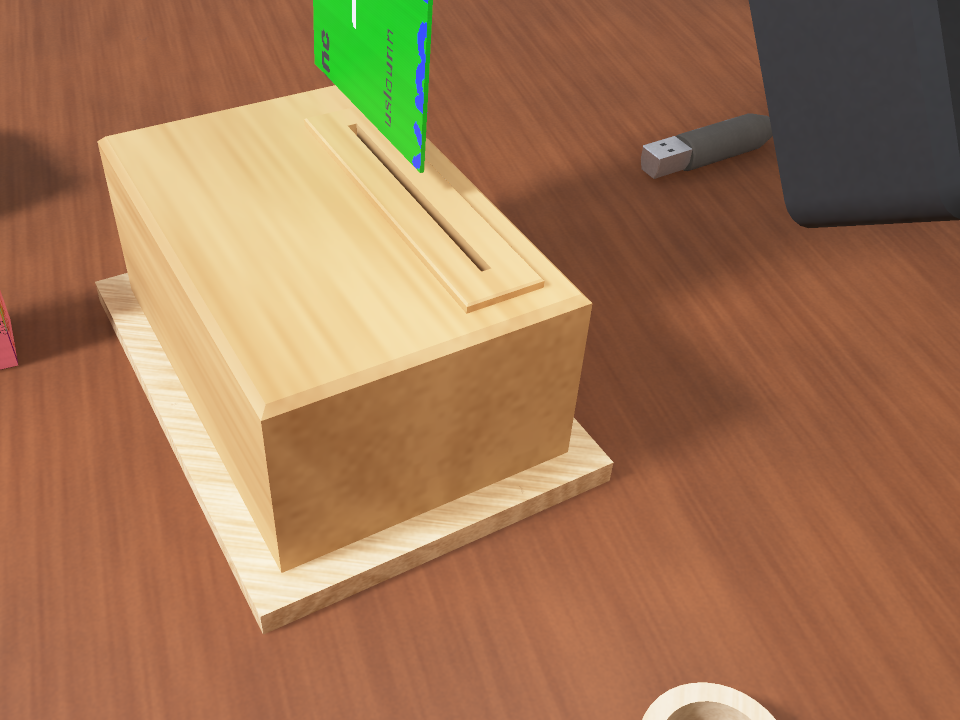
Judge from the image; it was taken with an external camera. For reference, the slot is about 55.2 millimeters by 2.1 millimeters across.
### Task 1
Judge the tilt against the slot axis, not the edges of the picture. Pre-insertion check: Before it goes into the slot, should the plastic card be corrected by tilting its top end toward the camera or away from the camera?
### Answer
Its top end should be tilted 4° toward the camera.
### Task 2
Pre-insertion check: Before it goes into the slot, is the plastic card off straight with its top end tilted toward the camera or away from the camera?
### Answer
Its top end is tilted 4° away from the camera.
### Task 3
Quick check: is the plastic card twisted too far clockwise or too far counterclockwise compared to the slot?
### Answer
clockwise
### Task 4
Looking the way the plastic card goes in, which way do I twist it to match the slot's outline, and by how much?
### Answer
Counterclockwise, 2°
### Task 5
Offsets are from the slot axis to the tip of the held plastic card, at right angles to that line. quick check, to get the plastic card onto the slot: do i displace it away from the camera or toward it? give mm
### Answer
toward the camera, 23 mm
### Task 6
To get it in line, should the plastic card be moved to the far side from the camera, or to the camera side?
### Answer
To the camera side, 23 mm.
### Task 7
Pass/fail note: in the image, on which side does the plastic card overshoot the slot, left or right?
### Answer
Left
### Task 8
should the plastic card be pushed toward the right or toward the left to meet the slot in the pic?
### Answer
toward the right
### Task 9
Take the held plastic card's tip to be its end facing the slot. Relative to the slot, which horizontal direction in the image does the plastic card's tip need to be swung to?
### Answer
Right
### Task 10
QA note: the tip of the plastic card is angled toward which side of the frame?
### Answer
Left
